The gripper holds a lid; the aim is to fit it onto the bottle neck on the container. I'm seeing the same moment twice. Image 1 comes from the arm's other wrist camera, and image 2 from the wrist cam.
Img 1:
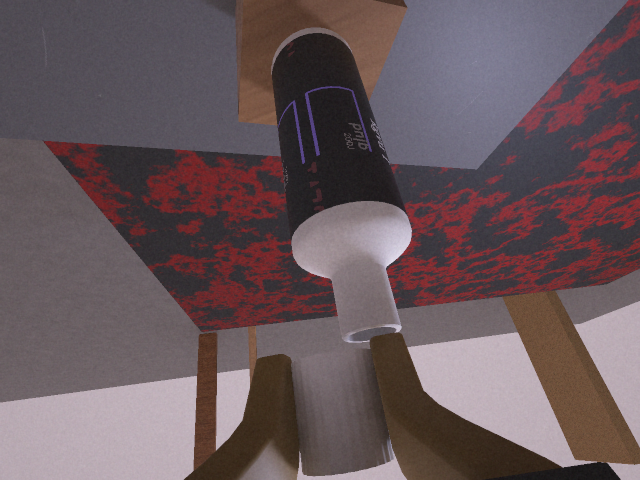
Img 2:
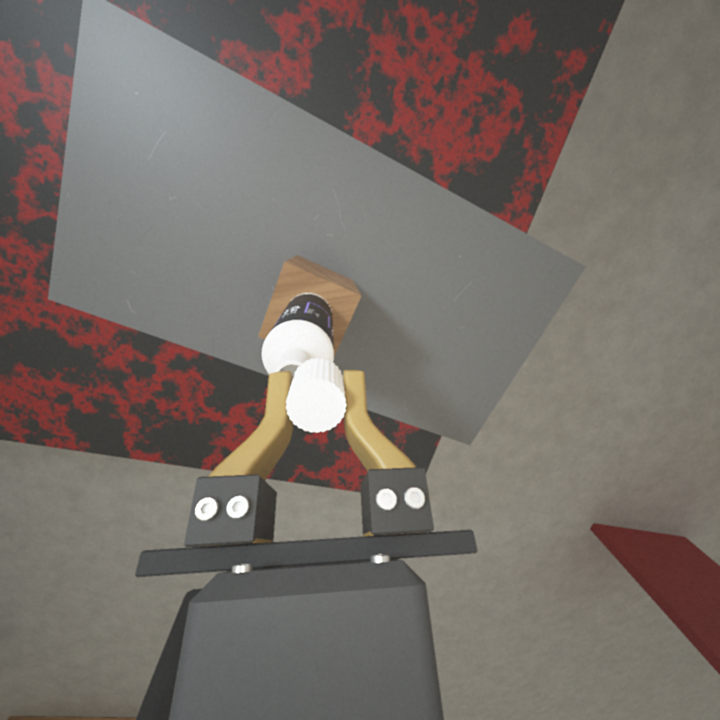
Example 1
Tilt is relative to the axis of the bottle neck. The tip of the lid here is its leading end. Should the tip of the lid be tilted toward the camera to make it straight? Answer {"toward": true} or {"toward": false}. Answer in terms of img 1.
{"toward": false}
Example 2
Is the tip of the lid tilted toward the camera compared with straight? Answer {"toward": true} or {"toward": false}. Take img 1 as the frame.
{"toward": true}
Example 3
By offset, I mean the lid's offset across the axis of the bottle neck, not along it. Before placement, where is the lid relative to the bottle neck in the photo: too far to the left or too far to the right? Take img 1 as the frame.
It's too far to the left.
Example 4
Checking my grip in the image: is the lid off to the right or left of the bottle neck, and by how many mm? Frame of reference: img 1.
Left, 10.8 mm
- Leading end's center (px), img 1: (331, 357)
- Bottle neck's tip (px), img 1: (371, 334)
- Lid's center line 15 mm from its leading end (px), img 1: (342, 427)
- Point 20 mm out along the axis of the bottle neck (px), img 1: (392, 426)
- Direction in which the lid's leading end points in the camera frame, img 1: [-0.15, -0.88, 0.46]
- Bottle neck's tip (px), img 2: (292, 377)
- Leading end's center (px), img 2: (318, 381)
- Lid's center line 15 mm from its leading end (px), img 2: (317, 397)
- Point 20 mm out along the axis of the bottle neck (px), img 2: (286, 401)
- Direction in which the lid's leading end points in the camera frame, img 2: [-0.09, -0.32, 0.94]
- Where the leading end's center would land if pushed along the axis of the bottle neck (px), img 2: (318, 377)
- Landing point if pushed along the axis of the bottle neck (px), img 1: (329, 342)
